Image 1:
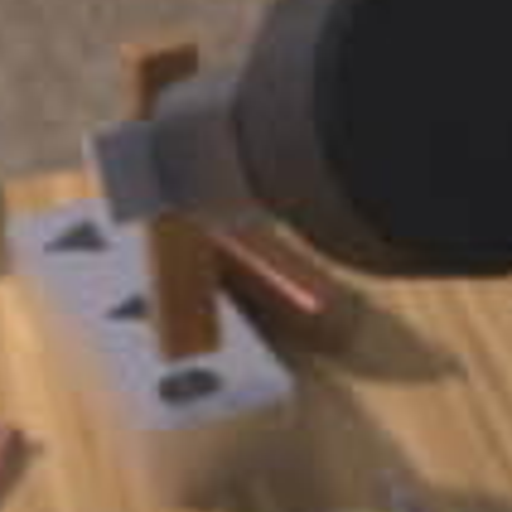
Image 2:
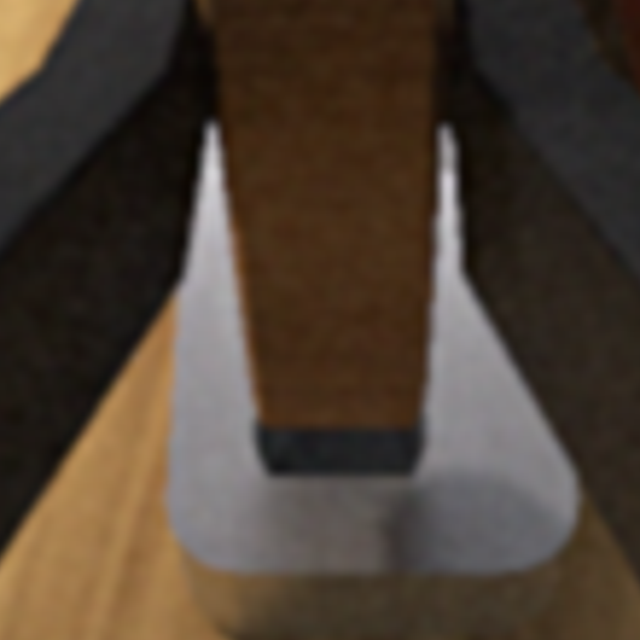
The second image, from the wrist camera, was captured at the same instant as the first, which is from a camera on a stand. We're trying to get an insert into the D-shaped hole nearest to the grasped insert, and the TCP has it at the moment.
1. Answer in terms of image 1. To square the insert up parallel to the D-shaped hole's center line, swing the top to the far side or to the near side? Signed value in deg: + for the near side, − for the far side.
0
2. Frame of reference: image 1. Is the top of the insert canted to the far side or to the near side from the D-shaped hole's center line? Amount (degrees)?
0 degrees
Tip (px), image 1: (188, 350)
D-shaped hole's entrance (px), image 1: (191, 387)
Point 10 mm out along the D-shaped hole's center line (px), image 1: (188, 355)
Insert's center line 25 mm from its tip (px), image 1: (180, 266)
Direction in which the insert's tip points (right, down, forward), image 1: [0.07, 0.83, 0.56]
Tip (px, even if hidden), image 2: (339, 385)
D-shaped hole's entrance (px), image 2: (340, 430)
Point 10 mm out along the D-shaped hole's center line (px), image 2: (339, 390)
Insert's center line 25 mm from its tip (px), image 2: (335, 265)
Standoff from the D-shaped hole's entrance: 11.5 mm
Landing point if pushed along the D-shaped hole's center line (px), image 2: (341, 431)
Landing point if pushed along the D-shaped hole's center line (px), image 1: (192, 387)
